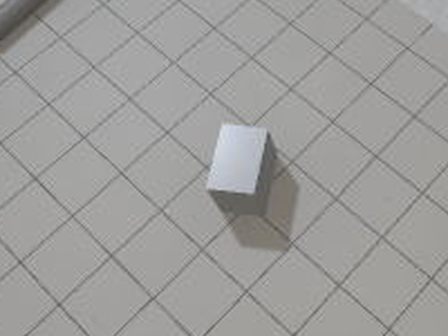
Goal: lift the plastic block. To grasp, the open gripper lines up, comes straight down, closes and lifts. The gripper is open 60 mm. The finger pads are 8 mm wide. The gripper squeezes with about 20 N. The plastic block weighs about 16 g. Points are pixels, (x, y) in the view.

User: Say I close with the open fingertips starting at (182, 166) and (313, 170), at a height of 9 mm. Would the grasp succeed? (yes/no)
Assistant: yes
